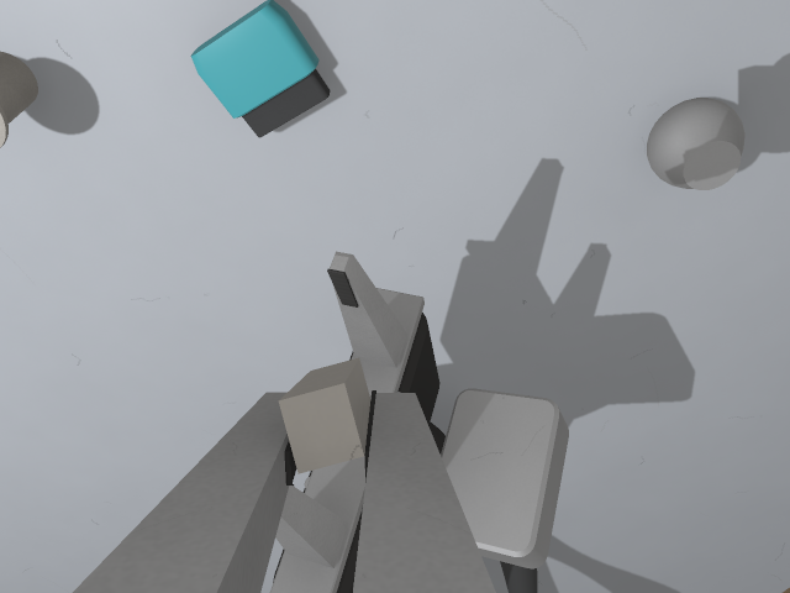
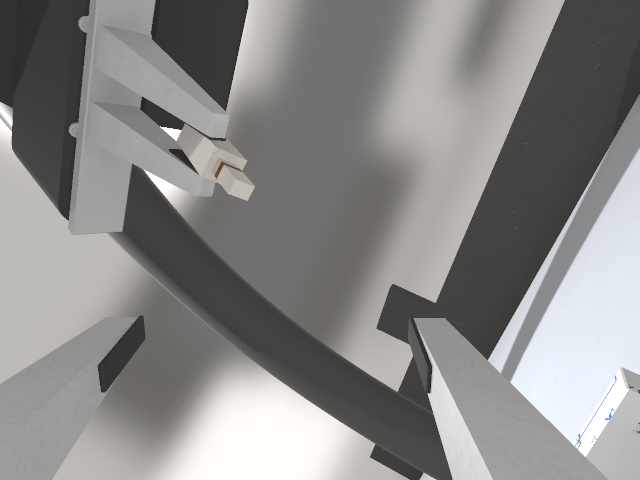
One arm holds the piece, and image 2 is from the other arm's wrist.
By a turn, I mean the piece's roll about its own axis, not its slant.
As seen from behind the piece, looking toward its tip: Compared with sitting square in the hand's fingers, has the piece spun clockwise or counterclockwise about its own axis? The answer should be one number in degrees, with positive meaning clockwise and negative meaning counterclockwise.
-15

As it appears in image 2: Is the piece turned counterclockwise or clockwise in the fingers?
Clockwise
